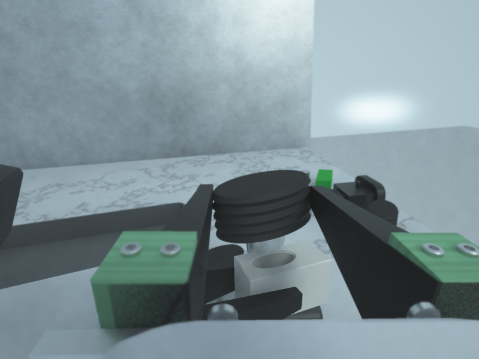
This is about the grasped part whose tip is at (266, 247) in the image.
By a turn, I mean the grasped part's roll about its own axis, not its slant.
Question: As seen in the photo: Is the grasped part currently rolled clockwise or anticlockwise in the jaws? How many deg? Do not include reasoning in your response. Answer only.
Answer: Anticlockwise, 19°
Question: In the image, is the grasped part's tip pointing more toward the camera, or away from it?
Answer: Away
